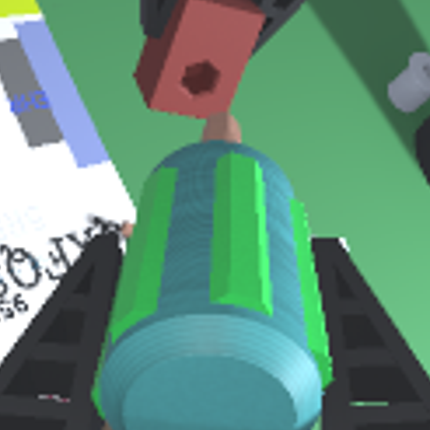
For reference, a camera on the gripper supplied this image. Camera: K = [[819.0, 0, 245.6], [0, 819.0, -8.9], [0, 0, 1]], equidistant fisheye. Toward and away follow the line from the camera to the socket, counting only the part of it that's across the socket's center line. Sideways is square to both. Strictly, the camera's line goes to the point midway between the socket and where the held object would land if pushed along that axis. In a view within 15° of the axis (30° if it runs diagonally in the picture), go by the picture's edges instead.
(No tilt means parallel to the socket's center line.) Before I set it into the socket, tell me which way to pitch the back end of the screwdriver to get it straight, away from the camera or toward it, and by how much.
Away from the camera by 16°
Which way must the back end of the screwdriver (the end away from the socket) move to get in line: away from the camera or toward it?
Away from the camera
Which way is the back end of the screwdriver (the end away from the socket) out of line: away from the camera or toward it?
Toward it
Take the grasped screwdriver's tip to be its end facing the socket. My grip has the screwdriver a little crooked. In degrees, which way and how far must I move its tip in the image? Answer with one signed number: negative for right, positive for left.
12°
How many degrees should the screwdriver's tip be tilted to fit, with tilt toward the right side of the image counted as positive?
-12°
